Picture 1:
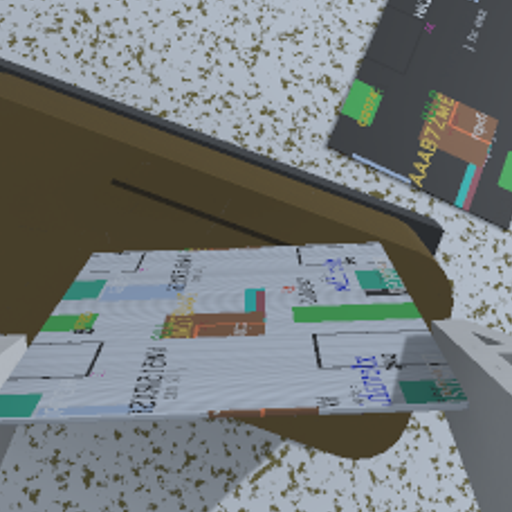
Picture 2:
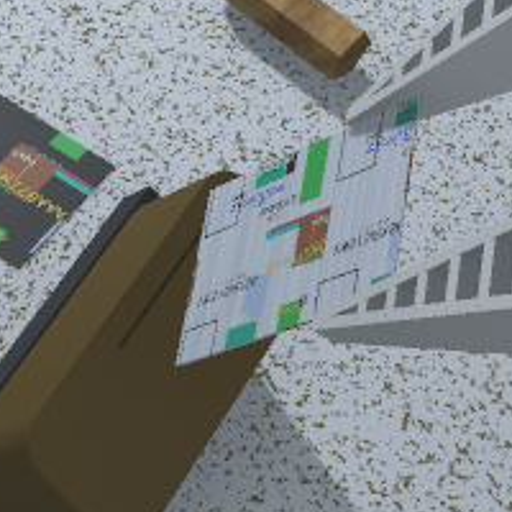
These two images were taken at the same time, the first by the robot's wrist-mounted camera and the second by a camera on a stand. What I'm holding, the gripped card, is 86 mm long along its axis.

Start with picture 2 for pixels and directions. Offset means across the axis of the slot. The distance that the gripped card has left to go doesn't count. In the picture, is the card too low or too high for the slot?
It's too low in the picture.

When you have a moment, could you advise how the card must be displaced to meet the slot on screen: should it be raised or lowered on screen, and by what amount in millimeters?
Raised, 1.9 mm

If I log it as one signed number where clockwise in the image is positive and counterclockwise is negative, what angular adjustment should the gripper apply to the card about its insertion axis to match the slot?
23°

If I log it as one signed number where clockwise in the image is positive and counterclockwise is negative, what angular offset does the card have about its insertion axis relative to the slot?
-23°

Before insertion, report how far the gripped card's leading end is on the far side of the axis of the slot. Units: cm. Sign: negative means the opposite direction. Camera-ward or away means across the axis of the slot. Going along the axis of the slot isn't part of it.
+0.10

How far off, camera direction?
1.0 mm too far from the camera.
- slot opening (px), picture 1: [240, 229]
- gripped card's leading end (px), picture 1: [236, 249]
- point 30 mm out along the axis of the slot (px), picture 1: [238, 262]
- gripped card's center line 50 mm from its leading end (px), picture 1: [230, 323]
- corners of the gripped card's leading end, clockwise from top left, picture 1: [100, 252], [372, 242], [372, 247], [101, 257]
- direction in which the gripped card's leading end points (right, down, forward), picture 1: [0.01, -0.12, 0.99]
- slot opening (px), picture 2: [167, 280]
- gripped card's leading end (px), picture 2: [194, 276]
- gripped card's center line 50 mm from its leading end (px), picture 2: [310, 230]
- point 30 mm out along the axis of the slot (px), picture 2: [232, 254]
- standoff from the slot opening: 1.03 cm
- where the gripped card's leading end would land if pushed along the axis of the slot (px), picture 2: [172, 285]
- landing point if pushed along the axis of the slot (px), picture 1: [237, 239]
